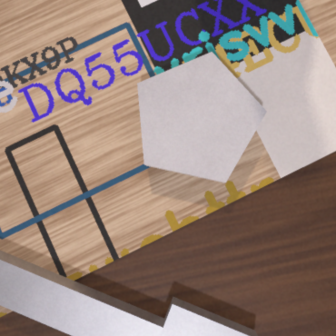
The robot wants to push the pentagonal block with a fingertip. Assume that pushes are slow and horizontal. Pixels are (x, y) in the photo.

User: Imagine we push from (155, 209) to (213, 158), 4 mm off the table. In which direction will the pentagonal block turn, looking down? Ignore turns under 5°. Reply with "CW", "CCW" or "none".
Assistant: CCW
